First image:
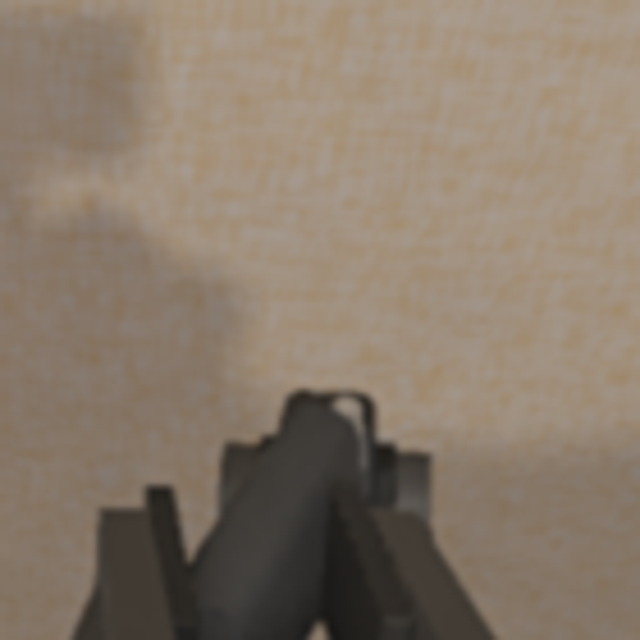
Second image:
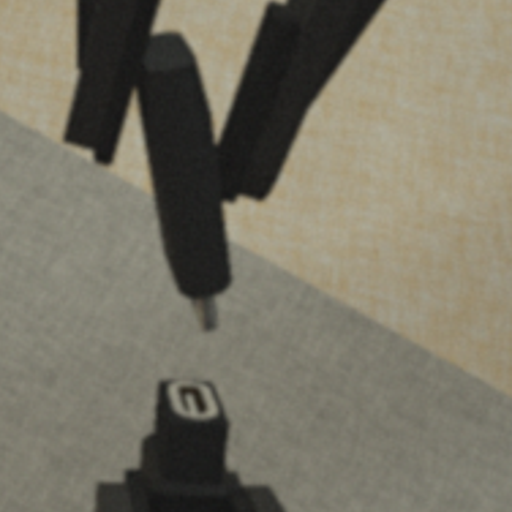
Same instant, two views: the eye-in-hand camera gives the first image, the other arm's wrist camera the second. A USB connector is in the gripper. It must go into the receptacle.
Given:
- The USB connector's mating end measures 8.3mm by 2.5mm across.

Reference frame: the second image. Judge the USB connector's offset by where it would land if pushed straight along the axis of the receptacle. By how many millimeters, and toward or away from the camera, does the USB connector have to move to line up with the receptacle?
11.6 mm toward the camera.

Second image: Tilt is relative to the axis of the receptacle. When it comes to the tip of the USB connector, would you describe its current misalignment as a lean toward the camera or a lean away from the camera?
Away

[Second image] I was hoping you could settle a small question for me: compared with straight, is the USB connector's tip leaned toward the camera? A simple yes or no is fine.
No

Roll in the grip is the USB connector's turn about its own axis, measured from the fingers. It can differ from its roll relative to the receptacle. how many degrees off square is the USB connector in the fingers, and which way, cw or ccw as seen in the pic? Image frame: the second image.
11° ccw

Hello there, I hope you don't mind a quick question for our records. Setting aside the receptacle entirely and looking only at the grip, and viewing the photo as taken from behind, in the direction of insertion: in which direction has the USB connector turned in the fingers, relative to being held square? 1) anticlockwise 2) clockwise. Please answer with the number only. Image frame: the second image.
1

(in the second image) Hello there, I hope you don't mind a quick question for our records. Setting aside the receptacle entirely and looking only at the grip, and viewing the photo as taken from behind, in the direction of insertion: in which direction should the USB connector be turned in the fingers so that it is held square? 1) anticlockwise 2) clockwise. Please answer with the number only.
2

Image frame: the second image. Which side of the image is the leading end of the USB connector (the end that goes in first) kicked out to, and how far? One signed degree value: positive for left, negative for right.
-12°

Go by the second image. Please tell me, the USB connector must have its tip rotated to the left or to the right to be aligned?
To the left.
